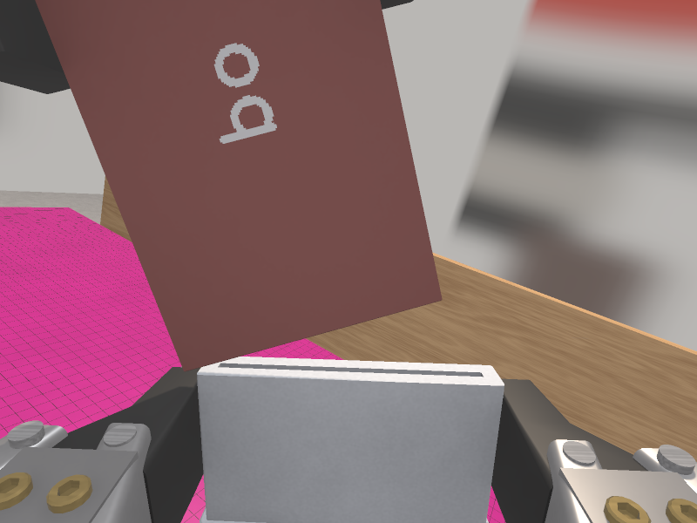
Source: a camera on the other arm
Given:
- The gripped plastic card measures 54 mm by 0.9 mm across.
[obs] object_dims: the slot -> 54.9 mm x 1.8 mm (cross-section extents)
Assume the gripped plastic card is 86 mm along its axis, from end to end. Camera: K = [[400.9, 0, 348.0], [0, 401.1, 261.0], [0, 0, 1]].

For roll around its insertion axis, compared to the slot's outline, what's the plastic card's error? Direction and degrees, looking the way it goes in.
Counterclockwise 7°

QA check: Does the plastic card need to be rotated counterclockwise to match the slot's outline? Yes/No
No

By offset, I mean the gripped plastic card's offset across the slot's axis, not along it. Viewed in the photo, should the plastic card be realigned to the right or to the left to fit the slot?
Right

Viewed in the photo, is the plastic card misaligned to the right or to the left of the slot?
Left

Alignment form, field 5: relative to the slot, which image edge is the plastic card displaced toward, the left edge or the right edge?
Left edge

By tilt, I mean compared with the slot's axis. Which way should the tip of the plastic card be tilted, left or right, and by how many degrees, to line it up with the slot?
Left, 16 degrees

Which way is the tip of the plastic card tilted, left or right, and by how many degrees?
Right, 16 degrees
